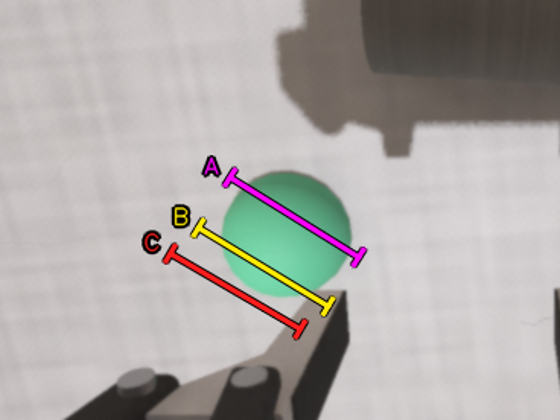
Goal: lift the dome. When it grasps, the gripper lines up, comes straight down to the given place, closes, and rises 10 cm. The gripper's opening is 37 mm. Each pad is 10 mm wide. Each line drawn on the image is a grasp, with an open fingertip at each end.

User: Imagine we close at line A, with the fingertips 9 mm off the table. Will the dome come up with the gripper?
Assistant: No.
